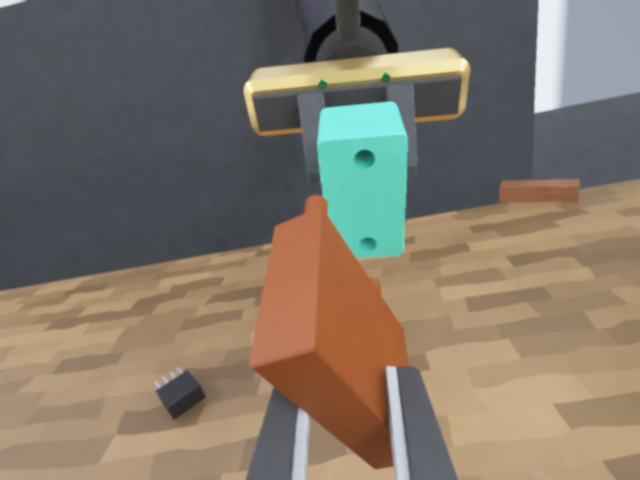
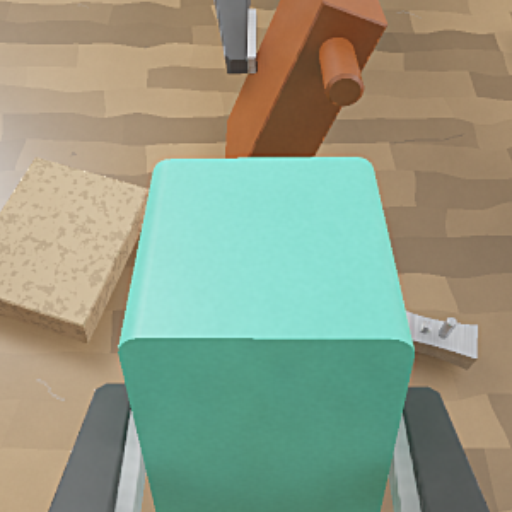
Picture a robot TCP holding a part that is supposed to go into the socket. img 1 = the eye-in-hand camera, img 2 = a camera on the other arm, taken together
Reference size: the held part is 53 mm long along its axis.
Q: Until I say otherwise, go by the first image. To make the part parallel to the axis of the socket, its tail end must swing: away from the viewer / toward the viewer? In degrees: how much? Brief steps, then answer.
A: If it were straight, the part would be seen about 40° from end-on
It's seen about 42° from end-on
Its tail end leans 42 - 40 = 2° away from the viewer, so its leading end points toward the viewer
So: 2 degrees toward
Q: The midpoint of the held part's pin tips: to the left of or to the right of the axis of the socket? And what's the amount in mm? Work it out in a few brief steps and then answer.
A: Leading end at [345, 246], socket at [366, 205]
Gap along the axis ≈ 25.4 mm
Pushed straight in, it lands at [344, 201]
Its miss has a component of 21.0 px to the left
Scale that way ≈ 2.8 px/mm
Offset = 21.0 / 2.8 = 7.5 mm
So: 7.5 mm left
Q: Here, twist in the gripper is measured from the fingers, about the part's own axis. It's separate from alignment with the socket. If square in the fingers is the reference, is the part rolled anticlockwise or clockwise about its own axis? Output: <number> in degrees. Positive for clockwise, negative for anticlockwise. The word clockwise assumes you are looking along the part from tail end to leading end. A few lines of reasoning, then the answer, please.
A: Across its leading end, its midline runs from [336, 249] to [355, 243]
Square in the fingers, that would run from [335, 246] to [356, 246]
So it's rolled about 25° anticlockwise
So: -25
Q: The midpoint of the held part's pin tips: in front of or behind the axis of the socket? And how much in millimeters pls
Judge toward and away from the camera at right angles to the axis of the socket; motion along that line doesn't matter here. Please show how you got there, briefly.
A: The first image: leading end at [345, 246], socket at [366, 205]
The second image: leading end at [300, 173], socket at [259, 290]
Let g be the gap along the axis, d the offset away from the first image's camera, and s the offset to the right in the first image
s ≈ -7.5 mm
In the first image it looks 11.8 mm out along the axis: 0.56 g + 0.83 d + 0.04 s = 11.8
In the second image it looks 21.0 mm out along the axis: 0.76 g - 0.65 d = 21.0
Solving: g = 25.4 mm, d = -2.6 mm
So: 2.6 mm in front
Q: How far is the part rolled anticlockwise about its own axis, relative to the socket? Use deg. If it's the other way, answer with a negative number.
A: 23
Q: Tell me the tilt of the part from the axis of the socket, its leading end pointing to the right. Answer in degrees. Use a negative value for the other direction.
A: 0
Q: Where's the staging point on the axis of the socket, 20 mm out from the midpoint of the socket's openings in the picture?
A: [369, 240]
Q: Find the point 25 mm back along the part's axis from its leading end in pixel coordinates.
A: [347, 311]
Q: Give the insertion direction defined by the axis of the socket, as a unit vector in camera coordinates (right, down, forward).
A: [0.04, -0.63, 0.78]
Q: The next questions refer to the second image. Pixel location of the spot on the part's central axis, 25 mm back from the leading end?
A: [293, 102]
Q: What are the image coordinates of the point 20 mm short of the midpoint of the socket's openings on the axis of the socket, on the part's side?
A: [259, 203]
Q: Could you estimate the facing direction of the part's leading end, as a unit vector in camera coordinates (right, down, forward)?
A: [-0.04, 0.58, -0.81]
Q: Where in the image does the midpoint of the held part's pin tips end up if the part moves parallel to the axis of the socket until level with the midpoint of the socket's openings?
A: [309, 279]
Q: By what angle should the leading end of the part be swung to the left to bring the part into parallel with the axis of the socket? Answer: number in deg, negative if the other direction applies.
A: 0
